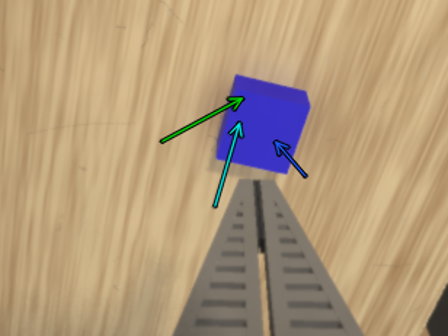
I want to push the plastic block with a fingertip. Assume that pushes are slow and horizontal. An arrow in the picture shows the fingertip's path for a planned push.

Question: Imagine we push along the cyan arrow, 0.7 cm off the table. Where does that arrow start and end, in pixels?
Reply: From (215, 206) to (239, 123)

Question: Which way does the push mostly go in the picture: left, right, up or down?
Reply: up

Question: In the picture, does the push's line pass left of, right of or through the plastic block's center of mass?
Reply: Left of it

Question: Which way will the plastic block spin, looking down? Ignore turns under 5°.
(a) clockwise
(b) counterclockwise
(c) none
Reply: a
